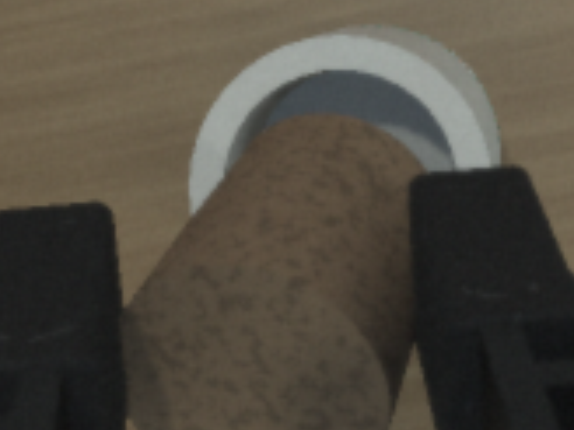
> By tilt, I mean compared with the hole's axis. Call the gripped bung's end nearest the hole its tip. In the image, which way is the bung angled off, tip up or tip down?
Tip up

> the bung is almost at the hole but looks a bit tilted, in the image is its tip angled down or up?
its tip is angled up.

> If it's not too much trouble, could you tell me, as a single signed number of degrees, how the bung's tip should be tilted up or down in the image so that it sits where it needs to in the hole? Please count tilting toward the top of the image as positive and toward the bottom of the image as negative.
-27°

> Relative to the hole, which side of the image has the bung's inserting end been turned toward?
Right

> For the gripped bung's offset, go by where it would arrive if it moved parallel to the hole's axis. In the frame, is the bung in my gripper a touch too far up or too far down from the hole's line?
down

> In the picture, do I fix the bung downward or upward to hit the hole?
Fix it upward in the picture.

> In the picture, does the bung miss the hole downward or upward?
It misses downward in the picture.
